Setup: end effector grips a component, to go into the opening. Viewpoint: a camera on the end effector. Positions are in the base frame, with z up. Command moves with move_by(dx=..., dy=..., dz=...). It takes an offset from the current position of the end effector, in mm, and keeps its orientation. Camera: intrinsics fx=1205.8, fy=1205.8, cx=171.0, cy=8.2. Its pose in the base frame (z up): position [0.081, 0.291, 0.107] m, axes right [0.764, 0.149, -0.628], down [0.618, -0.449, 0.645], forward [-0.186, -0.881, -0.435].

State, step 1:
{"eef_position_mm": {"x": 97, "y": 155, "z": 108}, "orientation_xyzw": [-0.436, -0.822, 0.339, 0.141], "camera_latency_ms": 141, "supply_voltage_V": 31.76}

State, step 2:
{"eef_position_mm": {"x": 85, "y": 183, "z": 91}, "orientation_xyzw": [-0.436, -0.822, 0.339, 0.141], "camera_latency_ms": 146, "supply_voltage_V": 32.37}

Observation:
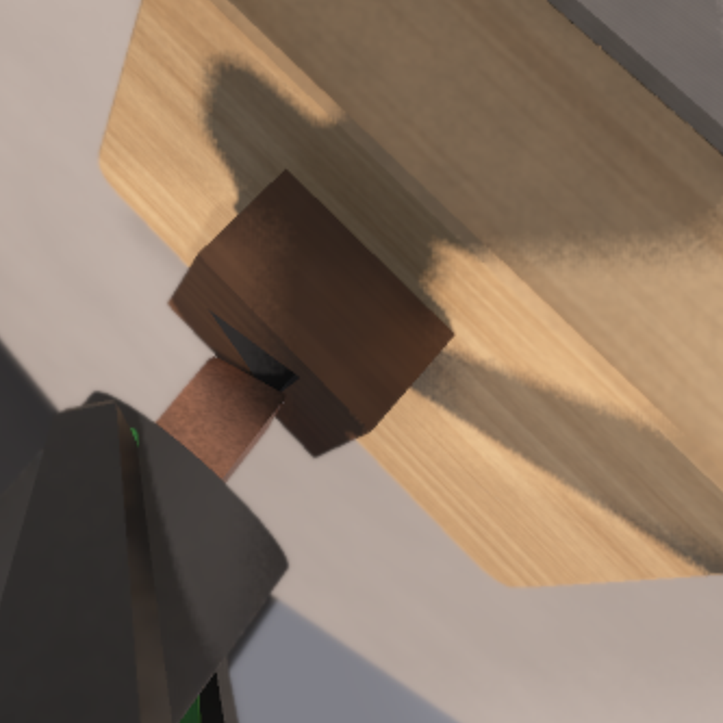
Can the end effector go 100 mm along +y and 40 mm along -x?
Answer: move_by(dx=-40, dy=100, dz=0)
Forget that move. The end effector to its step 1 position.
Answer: move_by(dx=12, dy=-28, dz=17)
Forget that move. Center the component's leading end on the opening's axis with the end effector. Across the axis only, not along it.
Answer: move_by(dx=-2, dy=5, dz=0)
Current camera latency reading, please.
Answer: 146 ms
